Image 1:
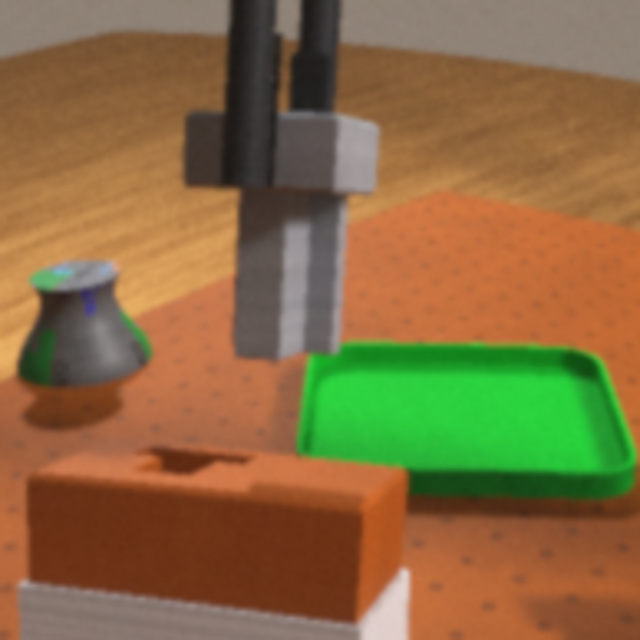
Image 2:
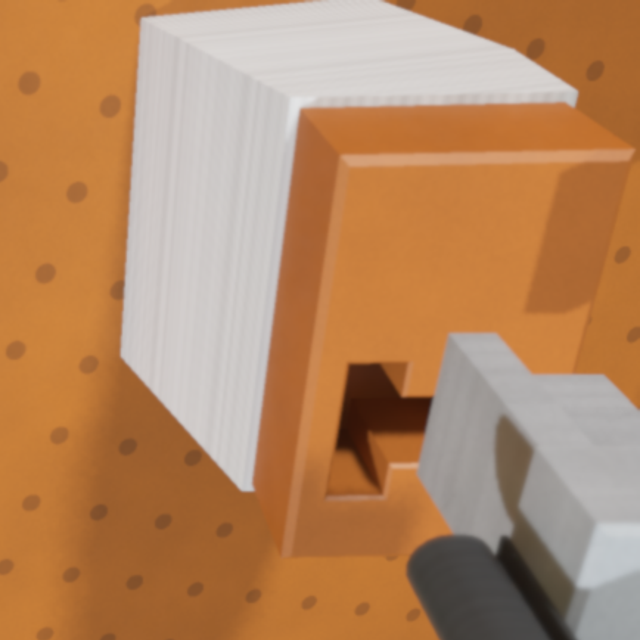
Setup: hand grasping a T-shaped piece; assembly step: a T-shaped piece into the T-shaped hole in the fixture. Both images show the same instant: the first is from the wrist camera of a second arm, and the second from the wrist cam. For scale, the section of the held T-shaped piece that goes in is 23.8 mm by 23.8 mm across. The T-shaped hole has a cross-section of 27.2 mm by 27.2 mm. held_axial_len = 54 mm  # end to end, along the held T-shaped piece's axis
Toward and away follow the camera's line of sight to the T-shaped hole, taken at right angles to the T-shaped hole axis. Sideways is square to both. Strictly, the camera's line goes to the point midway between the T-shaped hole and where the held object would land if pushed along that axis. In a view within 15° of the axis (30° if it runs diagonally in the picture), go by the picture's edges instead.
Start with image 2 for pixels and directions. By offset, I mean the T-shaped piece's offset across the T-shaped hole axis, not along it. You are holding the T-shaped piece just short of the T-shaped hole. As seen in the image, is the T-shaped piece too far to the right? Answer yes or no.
Yes
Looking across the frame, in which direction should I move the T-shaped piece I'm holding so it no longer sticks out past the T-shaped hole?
To the left.
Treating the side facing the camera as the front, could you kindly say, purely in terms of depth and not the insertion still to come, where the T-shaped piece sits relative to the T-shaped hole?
In front of it
